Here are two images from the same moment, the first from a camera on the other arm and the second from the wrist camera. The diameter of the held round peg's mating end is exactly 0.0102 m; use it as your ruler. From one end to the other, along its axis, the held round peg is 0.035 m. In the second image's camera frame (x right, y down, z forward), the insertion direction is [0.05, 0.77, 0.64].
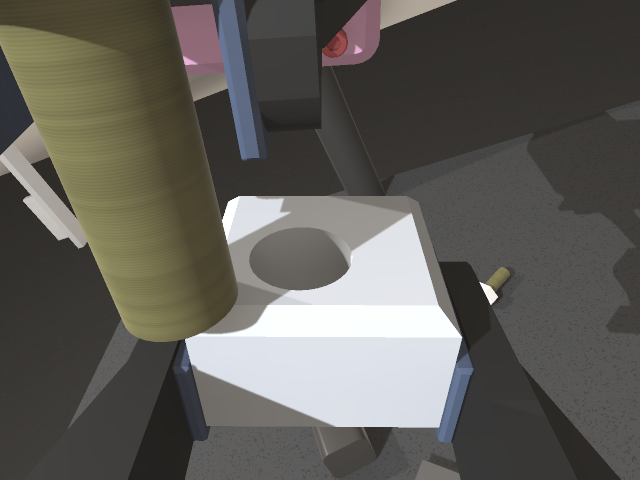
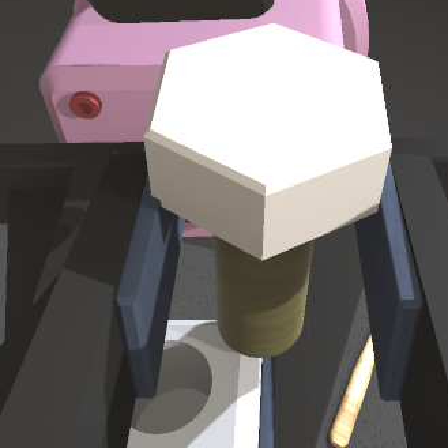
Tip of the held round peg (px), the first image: (182, 303)
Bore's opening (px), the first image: (300, 256)
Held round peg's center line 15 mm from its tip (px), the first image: (130, 146)
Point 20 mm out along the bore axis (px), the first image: (294, 54)
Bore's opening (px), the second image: (163, 384)
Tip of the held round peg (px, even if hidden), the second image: (259, 319)
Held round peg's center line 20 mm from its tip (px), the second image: (264, 208)
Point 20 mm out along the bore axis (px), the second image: (128, 273)
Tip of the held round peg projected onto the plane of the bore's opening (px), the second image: (260, 321)
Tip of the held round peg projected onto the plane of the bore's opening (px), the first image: (183, 307)
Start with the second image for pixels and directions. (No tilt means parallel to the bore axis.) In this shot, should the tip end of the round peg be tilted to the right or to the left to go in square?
It should be tilted to the right.
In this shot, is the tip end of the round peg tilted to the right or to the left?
It's tilted to the left.
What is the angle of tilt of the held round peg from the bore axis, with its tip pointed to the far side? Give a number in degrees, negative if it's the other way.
+3.0
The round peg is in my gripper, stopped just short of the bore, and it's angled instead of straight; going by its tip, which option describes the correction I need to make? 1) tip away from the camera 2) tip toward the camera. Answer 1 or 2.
2
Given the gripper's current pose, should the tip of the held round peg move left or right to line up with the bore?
Left
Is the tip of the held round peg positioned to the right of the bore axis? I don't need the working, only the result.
Yes
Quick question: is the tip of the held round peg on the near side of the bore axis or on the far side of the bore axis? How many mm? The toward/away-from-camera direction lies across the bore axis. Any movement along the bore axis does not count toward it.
Far side, 4.7 mm
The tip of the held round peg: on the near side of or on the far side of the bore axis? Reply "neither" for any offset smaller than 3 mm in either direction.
Far side
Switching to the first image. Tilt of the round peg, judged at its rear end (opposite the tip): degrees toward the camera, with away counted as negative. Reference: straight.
-2.7°
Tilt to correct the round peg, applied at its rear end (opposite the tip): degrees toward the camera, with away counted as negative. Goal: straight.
2.7°
